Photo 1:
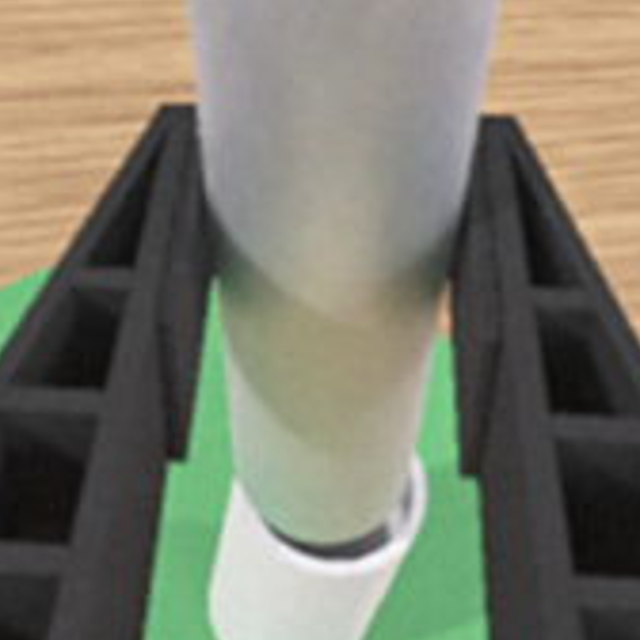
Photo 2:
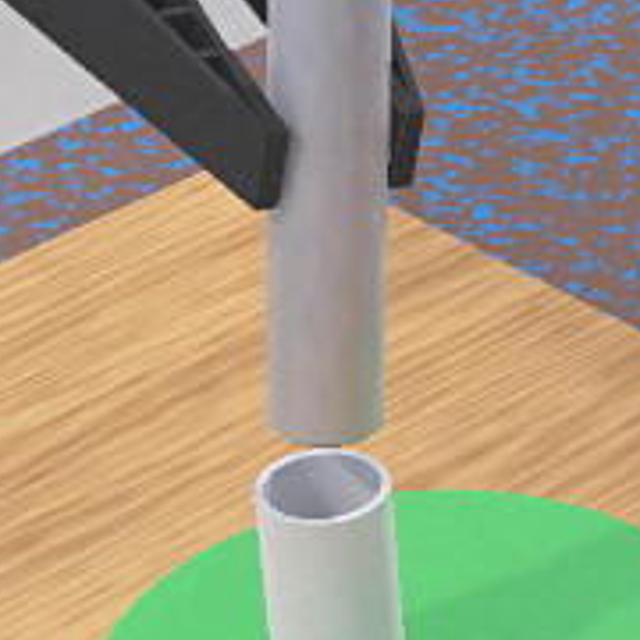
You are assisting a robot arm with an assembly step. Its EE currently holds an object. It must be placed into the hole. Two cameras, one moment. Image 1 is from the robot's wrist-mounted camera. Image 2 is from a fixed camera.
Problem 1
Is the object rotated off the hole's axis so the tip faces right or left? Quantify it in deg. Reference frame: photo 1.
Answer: right, 6 degrees

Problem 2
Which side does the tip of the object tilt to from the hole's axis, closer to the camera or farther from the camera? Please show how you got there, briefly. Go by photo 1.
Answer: Tip at [322, 460]
50 mm back along its center line: [331, 254]
If it were straight, that would be at [401, 229]
The difference has a component of 42.8 px closer to the camera
At about 8.54 px/mm, that's 42.8 / 8.54 = 5.0 mm
Its back end leans asin(5.0 / 50) = 6° that way, so its tip points farther from the camera
=> farther

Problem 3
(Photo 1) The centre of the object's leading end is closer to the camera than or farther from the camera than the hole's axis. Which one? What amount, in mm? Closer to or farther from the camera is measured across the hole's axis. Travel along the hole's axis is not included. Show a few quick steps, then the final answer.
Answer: Photo 1: tip at [322, 460], hole at [331, 481]
Photo 2: tip at [325, 425], hole at [322, 485]
Let g be the gap along the axis, d the offset away from photo 1's camera, and s the offset to the right in photo 1
s ≈ -2.0 mm
In photo 1 it looks 2.0 mm out along the axis: 0.44 g + 0.9 d + 0.01 s = 2.0
In photo 2 it looks 11.1 mm out along the axis: 0.84 g - 0.54 d - 0.06 s = 11.1
Solving: g = 11.0 mm, d = -3.2 mm
=> closer, 3.2 mm

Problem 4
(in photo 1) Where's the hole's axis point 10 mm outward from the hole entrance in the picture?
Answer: [343, 448]

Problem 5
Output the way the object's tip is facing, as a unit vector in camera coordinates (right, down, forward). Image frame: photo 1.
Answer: [0.03, 0.57, 0.82]

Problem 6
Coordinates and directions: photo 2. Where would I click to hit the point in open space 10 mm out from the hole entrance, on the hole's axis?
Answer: [318, 440]

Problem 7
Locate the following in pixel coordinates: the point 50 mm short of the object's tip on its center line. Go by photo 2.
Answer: [327, 174]

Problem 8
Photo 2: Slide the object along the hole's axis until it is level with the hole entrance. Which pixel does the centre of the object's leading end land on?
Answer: [329, 475]

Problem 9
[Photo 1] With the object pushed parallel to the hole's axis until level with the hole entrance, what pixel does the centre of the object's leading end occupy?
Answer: [310, 497]

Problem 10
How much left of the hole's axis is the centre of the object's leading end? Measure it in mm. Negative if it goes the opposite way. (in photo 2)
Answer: -1.6

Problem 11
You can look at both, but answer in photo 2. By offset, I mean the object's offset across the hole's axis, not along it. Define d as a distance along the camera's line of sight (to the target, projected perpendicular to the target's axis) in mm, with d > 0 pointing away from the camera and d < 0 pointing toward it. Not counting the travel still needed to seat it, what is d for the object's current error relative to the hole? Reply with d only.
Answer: 3.4

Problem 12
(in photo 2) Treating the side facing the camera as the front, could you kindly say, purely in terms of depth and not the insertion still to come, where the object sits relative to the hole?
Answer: Behind it
